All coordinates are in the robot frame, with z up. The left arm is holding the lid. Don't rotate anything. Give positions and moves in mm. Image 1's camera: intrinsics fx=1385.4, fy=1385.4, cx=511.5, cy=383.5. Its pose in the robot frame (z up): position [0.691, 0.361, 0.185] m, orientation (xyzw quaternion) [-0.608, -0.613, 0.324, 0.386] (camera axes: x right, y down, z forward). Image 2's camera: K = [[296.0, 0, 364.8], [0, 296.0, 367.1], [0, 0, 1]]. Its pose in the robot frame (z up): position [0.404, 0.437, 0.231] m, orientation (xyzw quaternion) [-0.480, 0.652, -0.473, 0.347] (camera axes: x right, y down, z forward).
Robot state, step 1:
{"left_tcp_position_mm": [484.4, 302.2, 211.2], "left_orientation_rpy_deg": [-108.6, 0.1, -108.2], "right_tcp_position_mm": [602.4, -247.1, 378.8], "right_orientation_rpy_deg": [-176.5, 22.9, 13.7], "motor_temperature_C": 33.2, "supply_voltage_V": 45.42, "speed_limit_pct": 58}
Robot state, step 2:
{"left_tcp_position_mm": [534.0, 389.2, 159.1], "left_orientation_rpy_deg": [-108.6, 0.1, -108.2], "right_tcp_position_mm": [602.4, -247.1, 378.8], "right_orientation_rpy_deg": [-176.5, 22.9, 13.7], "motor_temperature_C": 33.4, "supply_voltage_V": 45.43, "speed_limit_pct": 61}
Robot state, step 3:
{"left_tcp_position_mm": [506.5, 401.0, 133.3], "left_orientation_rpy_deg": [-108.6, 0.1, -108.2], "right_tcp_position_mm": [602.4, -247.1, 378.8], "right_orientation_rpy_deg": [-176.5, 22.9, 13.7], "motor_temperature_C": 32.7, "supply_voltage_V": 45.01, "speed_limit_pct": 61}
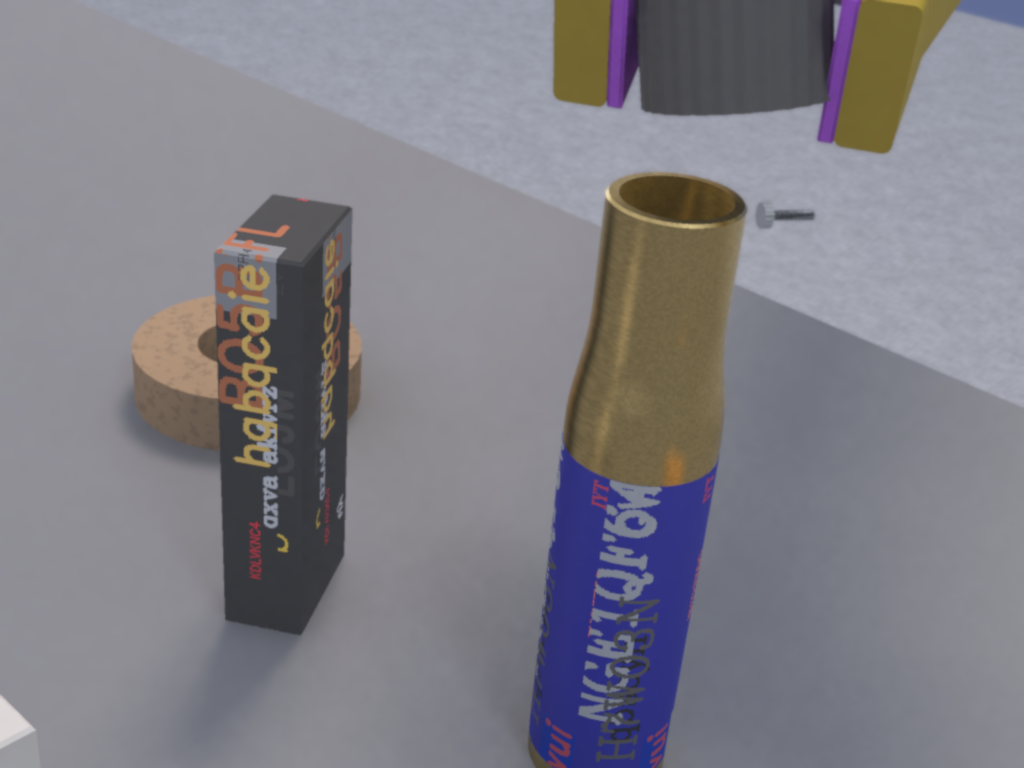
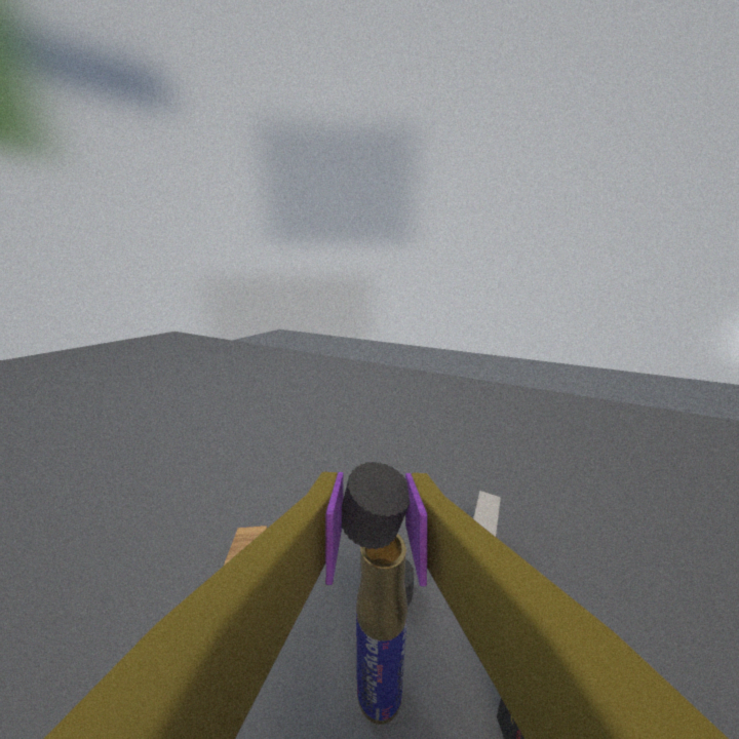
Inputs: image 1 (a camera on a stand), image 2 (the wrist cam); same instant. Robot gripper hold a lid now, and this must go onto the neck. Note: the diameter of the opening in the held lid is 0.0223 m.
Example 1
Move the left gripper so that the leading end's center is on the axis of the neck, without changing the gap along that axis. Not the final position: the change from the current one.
[-2.3, -6.1, 0.0]
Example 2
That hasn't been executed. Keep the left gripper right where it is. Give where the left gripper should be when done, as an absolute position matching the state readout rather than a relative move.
[506.5, 401.0, 133.3]
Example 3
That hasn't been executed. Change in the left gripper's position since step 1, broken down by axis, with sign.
[22.1, 98.8, -77.9]
